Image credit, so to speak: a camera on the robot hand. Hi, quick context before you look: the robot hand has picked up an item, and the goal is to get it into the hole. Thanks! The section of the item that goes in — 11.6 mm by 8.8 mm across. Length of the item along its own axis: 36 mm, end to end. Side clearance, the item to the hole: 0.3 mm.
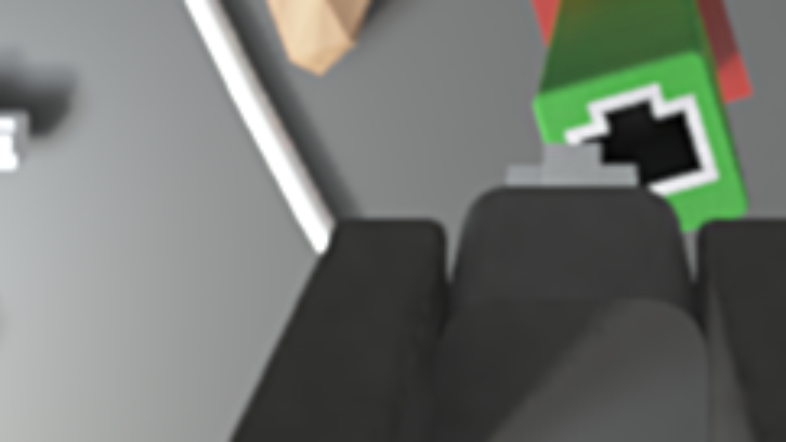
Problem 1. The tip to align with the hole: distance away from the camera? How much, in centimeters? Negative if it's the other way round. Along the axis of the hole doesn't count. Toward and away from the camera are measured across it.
0.29
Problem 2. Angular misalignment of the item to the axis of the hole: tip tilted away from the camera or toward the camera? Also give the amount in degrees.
1.4° away
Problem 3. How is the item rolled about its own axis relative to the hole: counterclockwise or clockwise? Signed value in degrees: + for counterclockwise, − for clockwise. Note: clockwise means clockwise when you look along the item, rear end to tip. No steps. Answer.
-17.1
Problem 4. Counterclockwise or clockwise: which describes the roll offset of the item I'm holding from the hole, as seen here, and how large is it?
Clockwise, 17.1°.
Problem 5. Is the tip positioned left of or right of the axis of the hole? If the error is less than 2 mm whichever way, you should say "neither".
Left
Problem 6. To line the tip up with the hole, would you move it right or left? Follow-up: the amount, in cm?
0.68 cm right
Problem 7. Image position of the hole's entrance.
(641, 155)
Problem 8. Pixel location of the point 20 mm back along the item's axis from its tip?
(571, 294)
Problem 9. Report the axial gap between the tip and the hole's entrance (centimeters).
2.15
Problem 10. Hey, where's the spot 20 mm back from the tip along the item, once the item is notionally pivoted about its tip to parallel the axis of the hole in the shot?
(560, 300)
